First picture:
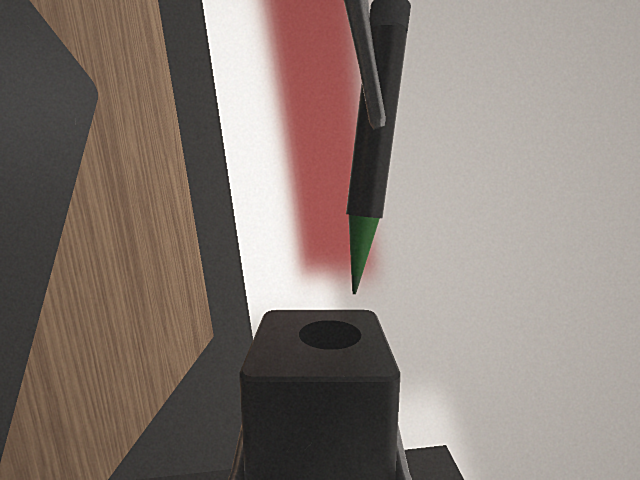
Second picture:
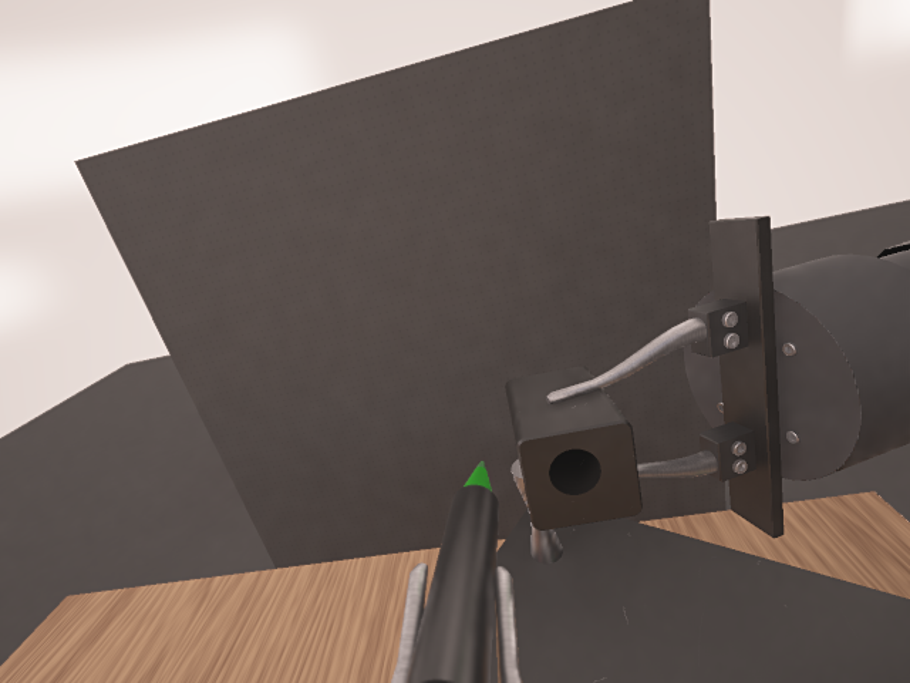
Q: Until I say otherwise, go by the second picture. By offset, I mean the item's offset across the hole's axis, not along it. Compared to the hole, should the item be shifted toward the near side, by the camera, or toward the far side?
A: Toward the far side, 9.7 mm.
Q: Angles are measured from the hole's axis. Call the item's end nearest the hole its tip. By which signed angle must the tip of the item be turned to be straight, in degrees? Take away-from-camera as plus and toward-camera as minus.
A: -6.4°
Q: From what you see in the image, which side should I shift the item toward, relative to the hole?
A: The right
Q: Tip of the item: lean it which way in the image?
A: Left
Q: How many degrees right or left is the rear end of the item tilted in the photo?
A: 3.6° left.
